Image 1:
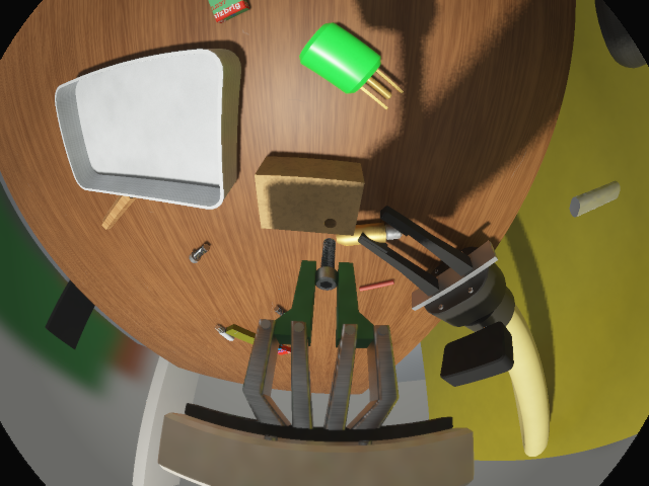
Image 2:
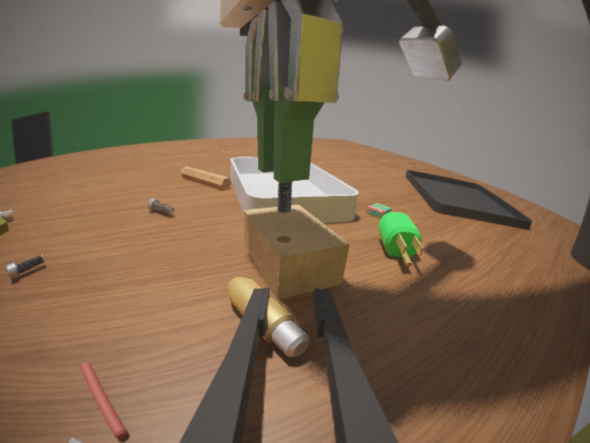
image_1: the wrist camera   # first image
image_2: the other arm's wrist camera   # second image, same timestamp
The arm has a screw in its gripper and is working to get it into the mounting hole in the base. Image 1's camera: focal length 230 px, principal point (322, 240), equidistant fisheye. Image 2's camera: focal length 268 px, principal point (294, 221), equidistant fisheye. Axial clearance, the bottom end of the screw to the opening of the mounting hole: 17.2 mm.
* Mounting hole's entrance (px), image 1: (330, 223)
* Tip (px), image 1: (329, 242)
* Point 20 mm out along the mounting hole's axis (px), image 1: (329, 244)
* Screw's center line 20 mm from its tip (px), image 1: (327, 267)
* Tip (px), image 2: (284, 211)
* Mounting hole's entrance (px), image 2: (283, 239)
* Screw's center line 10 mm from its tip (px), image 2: (284, 193)
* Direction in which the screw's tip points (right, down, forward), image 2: [-0.05, 0.92, 0.39]
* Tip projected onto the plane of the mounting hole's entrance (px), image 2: (282, 239)
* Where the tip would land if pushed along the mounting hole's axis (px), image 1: (330, 224)
